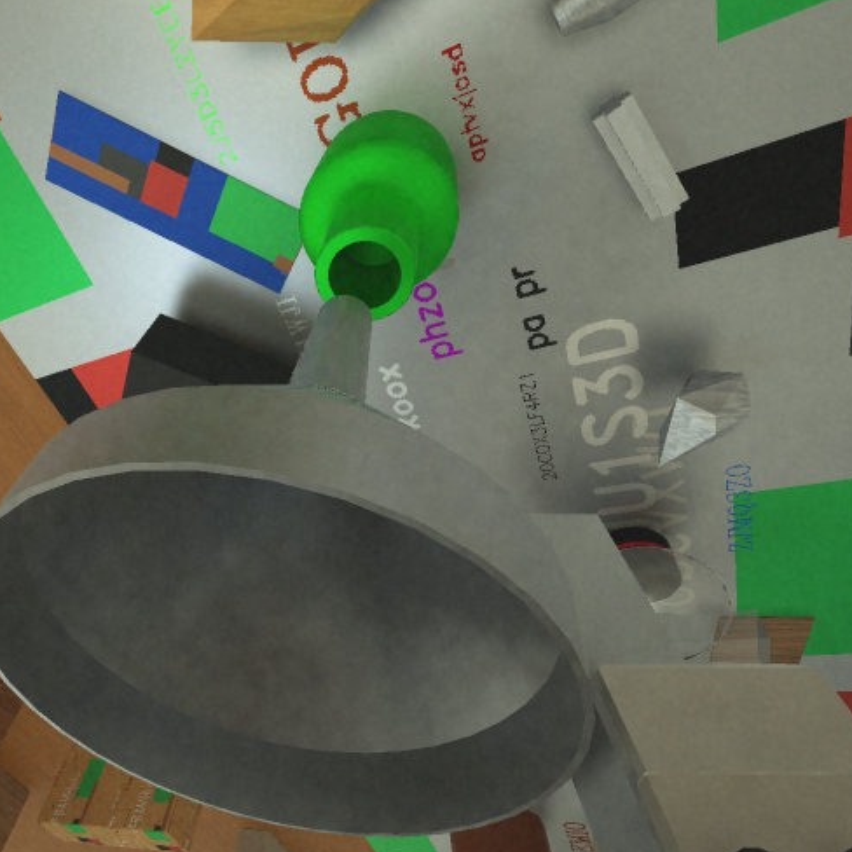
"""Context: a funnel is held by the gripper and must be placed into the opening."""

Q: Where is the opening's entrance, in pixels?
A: (364, 276)
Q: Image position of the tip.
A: (344, 320)
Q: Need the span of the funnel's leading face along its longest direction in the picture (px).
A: 55 px
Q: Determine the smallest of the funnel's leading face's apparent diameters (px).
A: 49 px
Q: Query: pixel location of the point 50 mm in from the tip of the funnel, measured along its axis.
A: (303, 485)
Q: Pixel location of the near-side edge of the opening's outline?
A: (372, 241)
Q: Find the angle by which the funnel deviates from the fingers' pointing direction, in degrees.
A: 13 deg
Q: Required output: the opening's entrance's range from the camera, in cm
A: 13.7 cm
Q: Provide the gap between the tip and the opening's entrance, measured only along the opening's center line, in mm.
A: 12 mm
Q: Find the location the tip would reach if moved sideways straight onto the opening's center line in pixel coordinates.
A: (358, 301)
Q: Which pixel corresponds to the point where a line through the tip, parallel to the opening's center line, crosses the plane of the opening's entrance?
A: (351, 294)
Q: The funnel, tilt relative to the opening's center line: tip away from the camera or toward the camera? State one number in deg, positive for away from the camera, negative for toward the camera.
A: 0
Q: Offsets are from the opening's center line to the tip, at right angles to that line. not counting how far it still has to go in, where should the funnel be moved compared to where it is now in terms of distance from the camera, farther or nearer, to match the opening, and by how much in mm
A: nearer, 5 mm
